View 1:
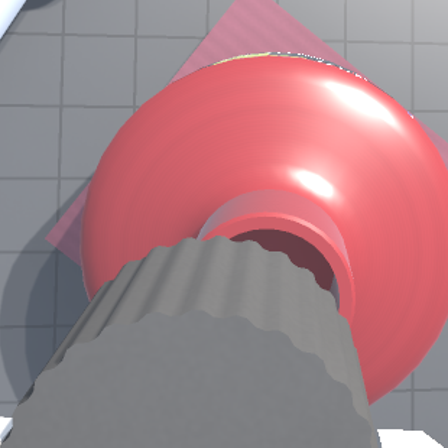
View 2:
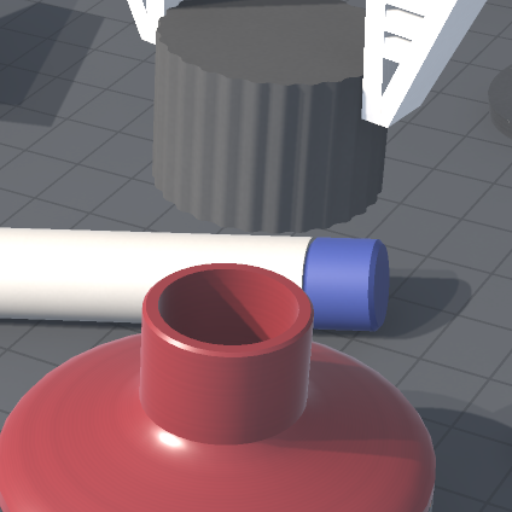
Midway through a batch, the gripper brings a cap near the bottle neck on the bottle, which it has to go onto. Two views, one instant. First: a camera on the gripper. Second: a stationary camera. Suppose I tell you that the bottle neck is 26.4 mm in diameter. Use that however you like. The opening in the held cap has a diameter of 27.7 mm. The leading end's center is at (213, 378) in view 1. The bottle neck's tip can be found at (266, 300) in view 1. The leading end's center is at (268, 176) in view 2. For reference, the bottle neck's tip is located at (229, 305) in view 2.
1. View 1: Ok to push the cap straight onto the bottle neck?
No. Shift the cap 5.1 mm to the right and 1.2 mm nearer to the camera. Then slide it straight on.

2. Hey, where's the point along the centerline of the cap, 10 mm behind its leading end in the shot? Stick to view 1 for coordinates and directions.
(205, 422)

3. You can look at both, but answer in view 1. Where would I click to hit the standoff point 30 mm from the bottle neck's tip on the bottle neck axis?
(256, 396)

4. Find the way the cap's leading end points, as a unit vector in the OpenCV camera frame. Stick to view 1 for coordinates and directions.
[-0.02, -0.09, 1.00]

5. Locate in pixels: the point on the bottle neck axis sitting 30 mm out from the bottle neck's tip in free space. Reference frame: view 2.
(238, 135)

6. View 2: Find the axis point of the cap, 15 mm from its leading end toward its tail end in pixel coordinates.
(274, 85)

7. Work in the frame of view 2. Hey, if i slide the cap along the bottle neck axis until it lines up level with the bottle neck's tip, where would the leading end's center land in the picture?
(259, 315)

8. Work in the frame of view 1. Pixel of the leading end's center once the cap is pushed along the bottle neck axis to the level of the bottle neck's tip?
(231, 303)

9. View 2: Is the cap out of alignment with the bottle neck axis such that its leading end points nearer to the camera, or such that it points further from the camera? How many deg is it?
1 degree nearer
